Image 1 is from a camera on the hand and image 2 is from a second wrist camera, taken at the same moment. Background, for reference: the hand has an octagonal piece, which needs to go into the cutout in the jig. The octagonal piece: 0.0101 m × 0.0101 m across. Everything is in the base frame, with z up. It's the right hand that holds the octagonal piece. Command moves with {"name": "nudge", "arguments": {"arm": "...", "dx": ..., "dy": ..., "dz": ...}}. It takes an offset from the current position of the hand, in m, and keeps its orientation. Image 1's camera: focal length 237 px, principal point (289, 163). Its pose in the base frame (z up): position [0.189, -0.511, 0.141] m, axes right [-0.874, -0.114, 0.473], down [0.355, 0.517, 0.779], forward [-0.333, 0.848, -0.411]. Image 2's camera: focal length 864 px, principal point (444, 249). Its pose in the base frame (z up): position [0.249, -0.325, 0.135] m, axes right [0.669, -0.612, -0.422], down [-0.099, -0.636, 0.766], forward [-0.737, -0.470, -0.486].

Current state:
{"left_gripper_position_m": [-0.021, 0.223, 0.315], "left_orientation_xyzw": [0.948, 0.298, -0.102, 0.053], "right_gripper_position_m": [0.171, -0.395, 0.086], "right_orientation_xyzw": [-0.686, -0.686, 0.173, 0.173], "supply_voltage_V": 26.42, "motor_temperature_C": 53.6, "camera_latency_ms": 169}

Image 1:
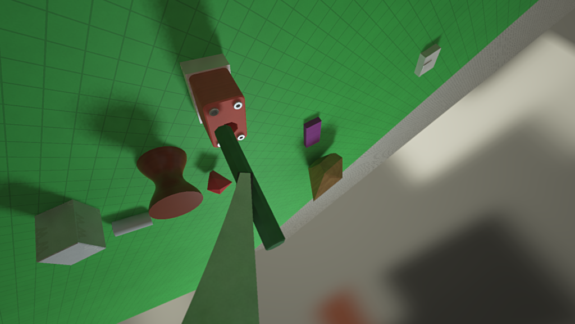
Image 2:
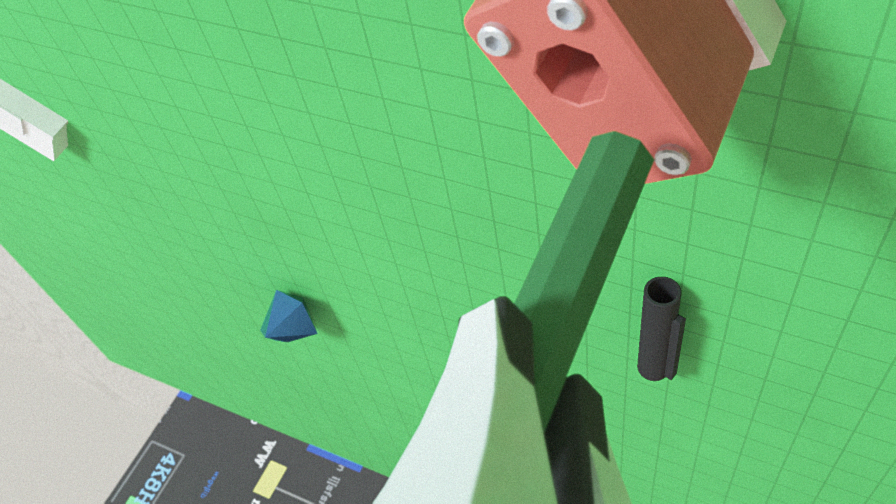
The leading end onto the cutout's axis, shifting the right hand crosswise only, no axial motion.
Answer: {"name": "nudge", "arguments": {"arm": "right", "dx": -0.006, "dy": 0.011, "dz": 0.000}}
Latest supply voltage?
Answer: 26.42 V
